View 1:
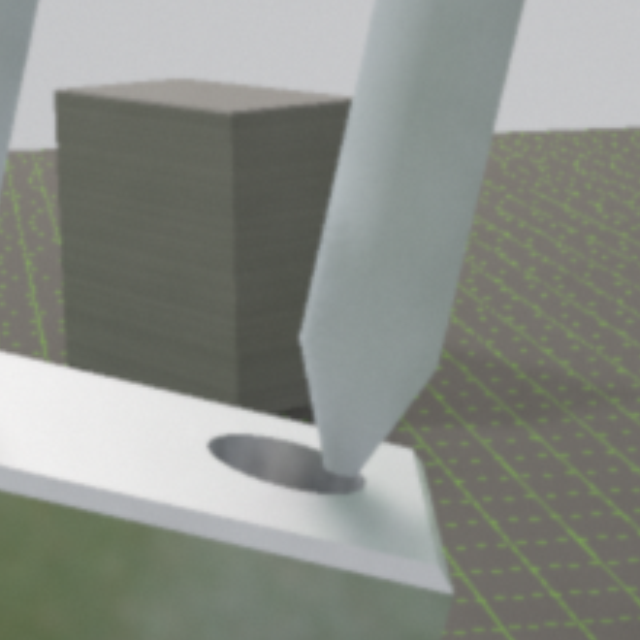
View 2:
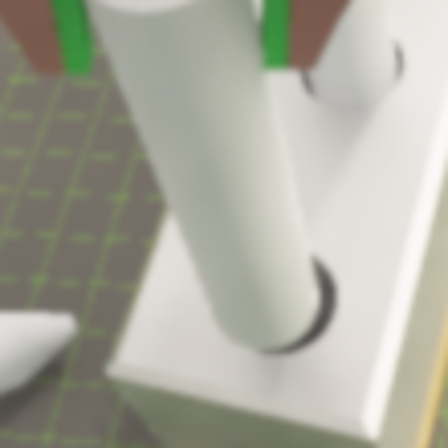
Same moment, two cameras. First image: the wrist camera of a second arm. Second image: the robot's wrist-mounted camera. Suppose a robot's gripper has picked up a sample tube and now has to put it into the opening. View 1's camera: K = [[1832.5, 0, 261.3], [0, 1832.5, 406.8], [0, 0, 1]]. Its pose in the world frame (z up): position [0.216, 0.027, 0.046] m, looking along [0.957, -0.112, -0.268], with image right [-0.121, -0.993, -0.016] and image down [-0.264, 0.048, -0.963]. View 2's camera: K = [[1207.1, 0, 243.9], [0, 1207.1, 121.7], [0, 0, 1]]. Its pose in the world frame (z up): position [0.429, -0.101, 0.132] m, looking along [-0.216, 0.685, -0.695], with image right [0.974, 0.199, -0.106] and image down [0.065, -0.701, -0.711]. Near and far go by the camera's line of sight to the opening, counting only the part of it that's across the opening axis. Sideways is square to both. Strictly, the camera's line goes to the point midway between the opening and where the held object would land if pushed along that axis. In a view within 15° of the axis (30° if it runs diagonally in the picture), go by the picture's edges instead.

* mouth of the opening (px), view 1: x=286, y=463
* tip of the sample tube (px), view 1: x=341, y=470
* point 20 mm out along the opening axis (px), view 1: x=333, y=280
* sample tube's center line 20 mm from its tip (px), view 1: x=383, y=286
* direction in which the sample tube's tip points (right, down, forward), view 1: [-0.21, 0.95, 0.23]
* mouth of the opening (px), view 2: x=280, y=299
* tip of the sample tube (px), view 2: x=275, y=337
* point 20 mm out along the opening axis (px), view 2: x=256, y=240
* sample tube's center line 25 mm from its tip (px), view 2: x=252, y=261
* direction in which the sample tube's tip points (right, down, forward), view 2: [0.14, 0.53, 0.84]
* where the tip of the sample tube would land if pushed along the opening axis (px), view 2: x=275, y=337
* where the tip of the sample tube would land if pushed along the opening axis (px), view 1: x=340, y=473
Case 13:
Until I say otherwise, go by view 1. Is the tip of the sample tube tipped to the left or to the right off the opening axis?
right
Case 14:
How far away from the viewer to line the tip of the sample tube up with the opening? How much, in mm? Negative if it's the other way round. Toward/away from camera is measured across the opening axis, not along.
-1.5
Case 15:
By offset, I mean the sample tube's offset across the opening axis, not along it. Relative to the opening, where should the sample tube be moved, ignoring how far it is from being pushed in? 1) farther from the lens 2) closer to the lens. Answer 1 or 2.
2
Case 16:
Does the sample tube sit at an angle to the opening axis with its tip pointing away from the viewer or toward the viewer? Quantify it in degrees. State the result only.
2 degrees toward
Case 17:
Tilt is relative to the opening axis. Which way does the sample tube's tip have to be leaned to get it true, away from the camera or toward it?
Away
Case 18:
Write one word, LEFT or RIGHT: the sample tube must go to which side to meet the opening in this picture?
LEFT
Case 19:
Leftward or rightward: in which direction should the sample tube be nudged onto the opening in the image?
Leftward
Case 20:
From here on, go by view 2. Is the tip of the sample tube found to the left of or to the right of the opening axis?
left
